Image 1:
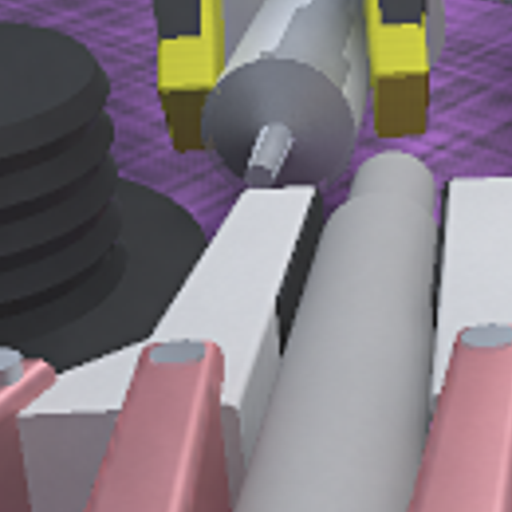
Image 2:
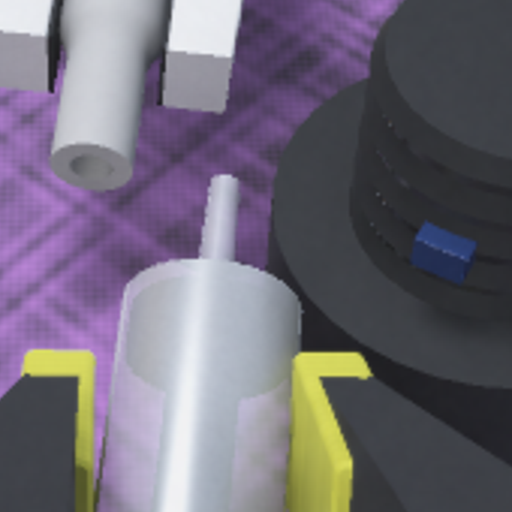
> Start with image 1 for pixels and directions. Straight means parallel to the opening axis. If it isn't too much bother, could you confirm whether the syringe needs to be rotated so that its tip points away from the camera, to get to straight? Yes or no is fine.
No
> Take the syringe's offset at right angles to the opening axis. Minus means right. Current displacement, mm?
16.5 mm
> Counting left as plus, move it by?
-16.5 mm
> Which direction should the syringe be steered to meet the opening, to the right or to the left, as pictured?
It should be steered to the right.
